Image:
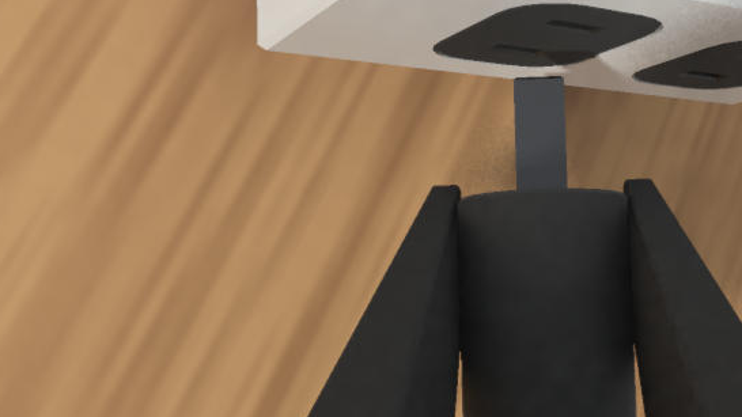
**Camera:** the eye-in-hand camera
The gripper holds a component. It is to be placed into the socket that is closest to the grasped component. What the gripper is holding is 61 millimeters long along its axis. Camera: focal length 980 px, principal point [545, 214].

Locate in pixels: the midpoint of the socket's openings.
[544, 39]
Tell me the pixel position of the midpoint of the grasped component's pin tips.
[538, 88]
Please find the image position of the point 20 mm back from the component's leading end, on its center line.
[543, 239]
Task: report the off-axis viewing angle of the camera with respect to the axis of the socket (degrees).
75
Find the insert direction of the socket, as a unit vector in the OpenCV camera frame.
[-0.03, -1.00, 0.09]
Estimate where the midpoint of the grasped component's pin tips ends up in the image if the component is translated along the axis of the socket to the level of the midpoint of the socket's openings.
[537, 43]
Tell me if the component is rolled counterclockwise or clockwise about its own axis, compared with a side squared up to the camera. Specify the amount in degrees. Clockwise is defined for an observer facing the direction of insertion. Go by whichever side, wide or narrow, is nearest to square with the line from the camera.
0°
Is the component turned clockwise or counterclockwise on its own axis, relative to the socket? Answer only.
counterclockwise
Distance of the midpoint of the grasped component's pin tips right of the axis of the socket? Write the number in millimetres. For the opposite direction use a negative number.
-1.0
